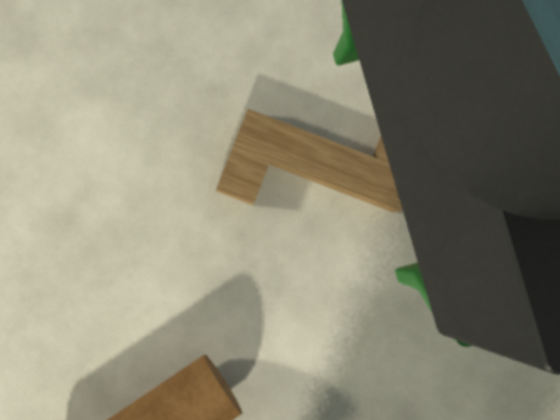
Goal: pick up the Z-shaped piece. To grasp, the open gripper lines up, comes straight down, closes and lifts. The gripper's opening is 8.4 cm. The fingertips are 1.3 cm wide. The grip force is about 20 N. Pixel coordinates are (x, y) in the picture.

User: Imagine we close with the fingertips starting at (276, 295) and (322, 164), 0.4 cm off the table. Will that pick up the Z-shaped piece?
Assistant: No.
